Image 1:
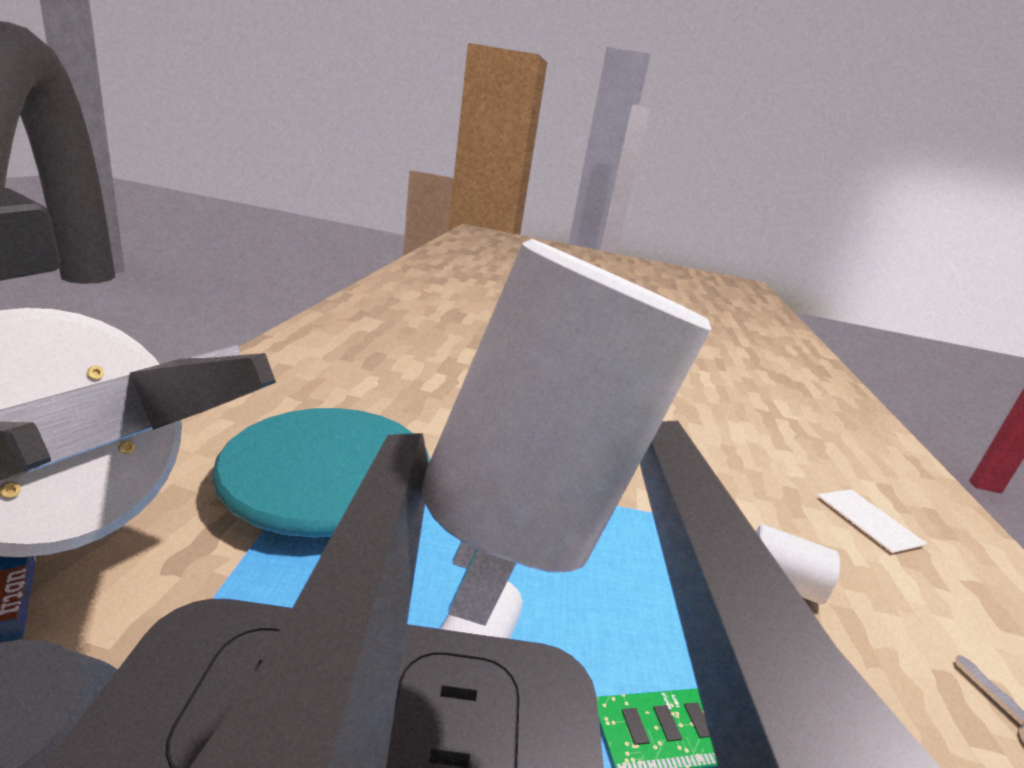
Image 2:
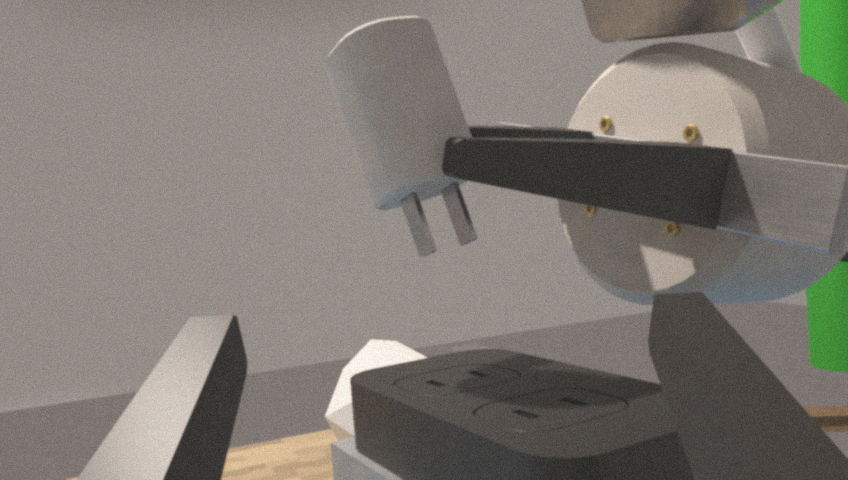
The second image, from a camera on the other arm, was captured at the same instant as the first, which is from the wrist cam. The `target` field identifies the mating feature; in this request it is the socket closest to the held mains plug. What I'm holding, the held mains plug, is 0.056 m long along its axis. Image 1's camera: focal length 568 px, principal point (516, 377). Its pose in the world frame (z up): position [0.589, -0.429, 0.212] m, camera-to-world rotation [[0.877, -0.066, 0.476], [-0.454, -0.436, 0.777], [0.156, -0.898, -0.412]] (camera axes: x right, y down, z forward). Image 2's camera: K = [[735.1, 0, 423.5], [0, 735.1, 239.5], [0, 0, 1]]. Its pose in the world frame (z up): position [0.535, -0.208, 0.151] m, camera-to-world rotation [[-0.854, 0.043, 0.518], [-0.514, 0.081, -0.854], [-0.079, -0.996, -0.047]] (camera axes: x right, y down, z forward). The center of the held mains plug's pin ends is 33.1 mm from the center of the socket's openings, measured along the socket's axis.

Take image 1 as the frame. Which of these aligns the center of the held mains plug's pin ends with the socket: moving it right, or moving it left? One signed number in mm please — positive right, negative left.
1.6
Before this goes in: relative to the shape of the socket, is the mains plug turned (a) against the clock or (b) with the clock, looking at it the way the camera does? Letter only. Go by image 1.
a
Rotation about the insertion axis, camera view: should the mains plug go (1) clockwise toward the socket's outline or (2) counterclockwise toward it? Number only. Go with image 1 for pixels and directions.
1
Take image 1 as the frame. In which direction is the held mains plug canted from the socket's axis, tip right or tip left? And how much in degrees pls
left, 14 degrees
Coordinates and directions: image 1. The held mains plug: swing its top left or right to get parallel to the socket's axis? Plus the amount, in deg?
left, 14 degrees
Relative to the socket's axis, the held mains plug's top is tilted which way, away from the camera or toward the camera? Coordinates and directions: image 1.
away
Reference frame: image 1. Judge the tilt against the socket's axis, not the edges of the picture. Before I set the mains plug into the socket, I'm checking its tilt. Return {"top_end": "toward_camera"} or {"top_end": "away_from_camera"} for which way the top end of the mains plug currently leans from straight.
{"top_end": "away_from_camera"}
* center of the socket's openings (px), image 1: (454, 724)
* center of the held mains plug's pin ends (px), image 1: (467, 591)
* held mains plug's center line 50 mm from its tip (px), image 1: (597, 318)
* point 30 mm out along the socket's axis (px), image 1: (474, 608)
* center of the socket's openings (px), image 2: (457, 378)
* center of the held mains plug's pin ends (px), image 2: (449, 248)
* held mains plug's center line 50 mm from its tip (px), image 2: (384, 64)
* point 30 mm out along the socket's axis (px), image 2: (448, 260)
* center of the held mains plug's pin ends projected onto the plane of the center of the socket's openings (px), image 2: (459, 379)
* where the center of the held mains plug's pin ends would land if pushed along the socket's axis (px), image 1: (446, 721)
